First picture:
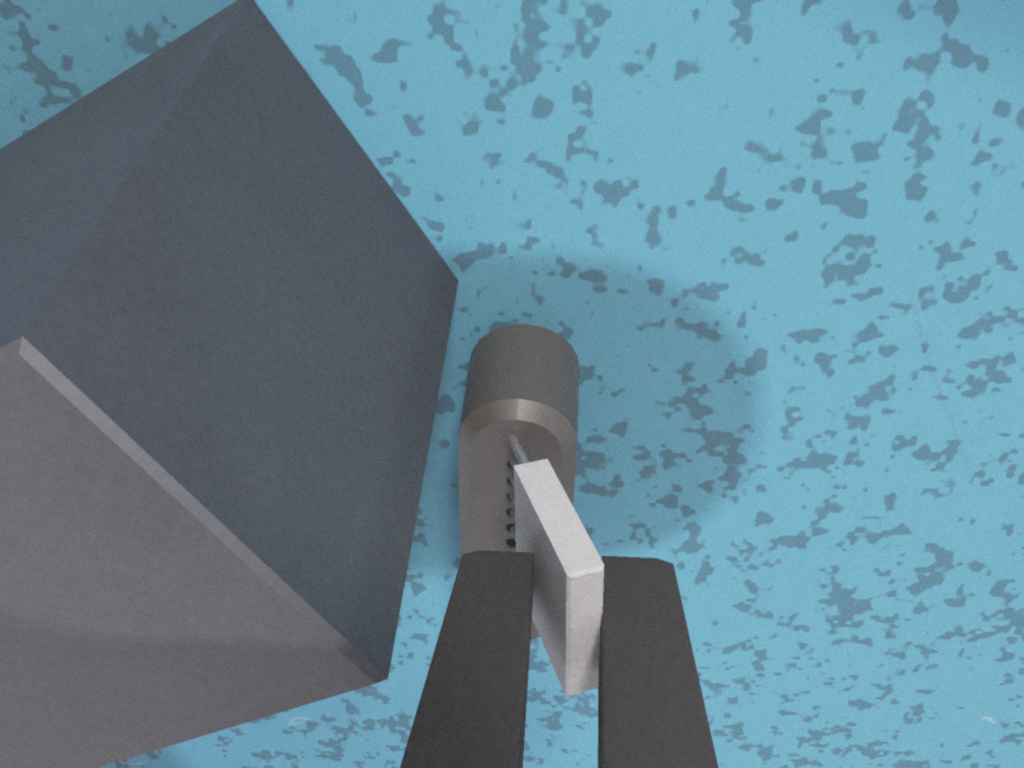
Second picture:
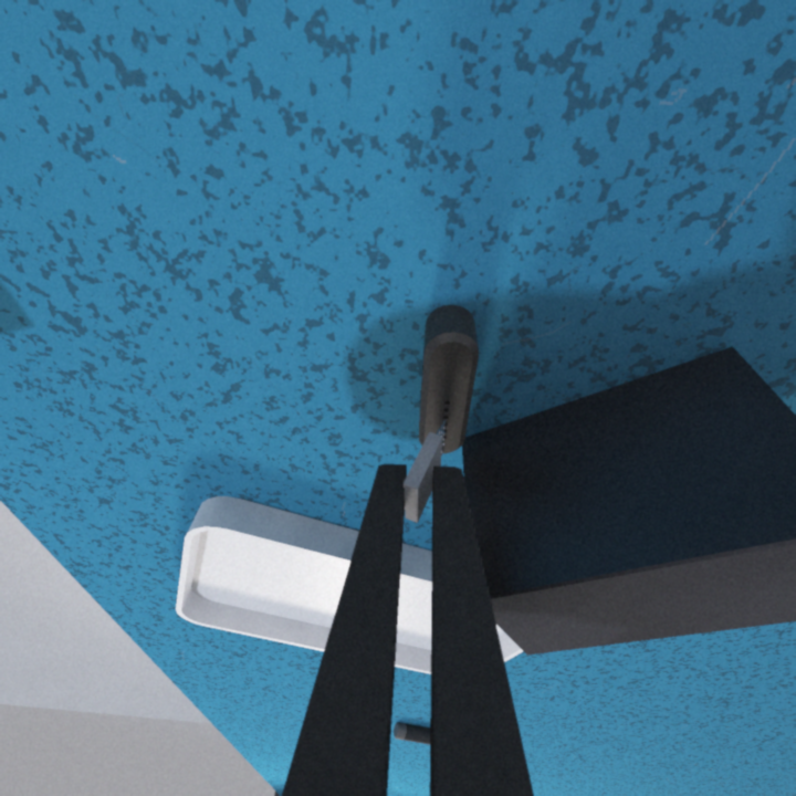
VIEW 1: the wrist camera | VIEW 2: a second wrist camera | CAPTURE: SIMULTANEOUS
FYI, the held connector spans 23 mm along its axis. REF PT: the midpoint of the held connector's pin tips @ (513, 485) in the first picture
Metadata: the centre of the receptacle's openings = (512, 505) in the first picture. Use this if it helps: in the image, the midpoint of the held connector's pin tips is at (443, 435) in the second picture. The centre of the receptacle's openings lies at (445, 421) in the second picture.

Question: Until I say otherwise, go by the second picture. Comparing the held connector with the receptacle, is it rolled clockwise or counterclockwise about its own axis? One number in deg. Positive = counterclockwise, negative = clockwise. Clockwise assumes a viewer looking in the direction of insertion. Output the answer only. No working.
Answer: 1
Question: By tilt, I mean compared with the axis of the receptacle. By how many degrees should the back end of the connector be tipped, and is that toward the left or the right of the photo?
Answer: 21°, toward the right.
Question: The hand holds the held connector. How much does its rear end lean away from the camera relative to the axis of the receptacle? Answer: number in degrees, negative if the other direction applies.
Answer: 5
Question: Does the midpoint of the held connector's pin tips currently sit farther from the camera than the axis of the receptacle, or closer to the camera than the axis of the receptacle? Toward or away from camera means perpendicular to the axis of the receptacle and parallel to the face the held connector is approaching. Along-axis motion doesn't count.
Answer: Farther
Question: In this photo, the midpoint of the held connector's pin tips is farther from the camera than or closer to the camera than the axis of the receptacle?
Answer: Farther
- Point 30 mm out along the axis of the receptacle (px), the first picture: (491, 746)
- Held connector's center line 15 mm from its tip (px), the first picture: (557, 578)
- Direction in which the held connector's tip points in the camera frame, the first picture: [-0.29, -0.54, 0.79]
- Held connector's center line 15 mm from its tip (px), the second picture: (423, 478)
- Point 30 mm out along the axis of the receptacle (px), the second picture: (447, 518)
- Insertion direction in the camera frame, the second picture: [0.07, -0.66, 0.75]
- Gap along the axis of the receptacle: 1.0 mm
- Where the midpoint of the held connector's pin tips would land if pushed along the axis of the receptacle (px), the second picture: (443, 432)
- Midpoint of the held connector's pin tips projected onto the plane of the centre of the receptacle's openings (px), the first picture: (513, 478)
